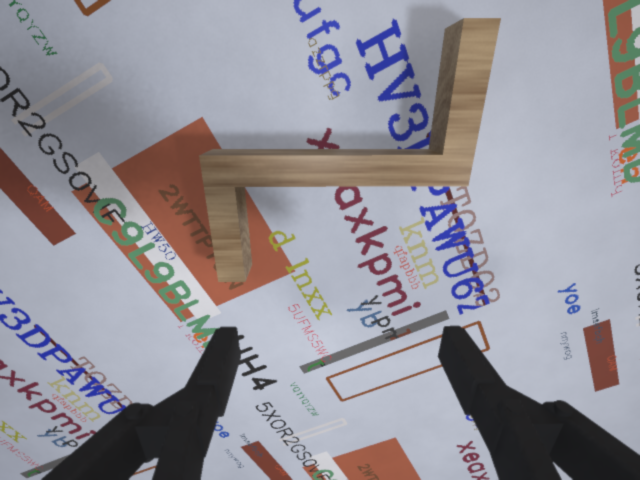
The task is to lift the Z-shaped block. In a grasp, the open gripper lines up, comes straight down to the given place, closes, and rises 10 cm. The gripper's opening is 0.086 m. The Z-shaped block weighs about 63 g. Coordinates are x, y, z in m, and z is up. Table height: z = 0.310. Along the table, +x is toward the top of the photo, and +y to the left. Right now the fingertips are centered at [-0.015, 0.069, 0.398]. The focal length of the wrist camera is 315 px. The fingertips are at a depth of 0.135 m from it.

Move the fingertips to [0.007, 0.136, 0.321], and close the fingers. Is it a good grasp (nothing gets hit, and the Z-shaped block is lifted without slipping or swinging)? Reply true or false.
true

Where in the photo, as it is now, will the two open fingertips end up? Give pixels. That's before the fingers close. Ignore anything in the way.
[155, 227] and [294, 227]
